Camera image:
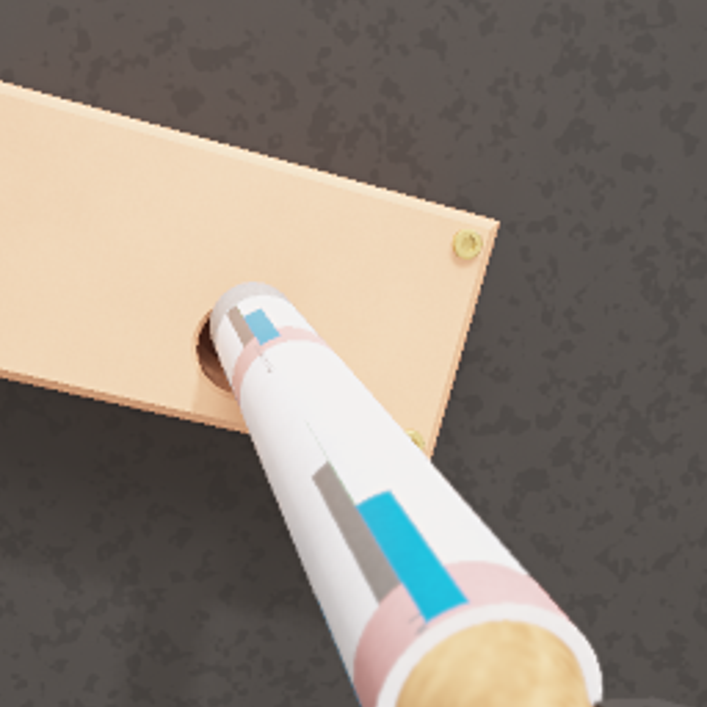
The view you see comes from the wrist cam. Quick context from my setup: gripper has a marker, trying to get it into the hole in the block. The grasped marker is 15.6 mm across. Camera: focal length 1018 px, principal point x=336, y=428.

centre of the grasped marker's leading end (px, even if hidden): x=252, y=324
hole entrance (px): x=242, y=350
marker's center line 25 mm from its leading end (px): x=272, y=356
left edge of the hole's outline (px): x=196, y=351
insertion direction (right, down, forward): [-0.14, -0.23, 0.96]
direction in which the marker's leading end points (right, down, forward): [-0.20, -0.30, 0.93]
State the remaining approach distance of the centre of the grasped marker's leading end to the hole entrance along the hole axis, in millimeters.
Hard to tell when looking along the axis: about 0 to 16 mm. A look from the side would help.
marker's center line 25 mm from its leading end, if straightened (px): x=261, y=345
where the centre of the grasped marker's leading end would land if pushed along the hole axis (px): x=251, y=323
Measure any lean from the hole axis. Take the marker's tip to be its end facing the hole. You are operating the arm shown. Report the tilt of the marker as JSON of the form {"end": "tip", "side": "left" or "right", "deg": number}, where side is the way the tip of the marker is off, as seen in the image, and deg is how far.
{"end": "tip", "side": "left", "deg": 4}
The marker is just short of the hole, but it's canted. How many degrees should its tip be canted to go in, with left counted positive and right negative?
-4°
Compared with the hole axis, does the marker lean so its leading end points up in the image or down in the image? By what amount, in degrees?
4° up
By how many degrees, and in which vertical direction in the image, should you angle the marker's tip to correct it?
4° down
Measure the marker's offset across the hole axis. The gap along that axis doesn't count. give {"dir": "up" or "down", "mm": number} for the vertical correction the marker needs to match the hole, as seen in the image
{"dir": "down", "mm": 5.0}
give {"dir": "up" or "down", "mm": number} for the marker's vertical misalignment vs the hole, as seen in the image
{"dir": "up", "mm": 5.0}
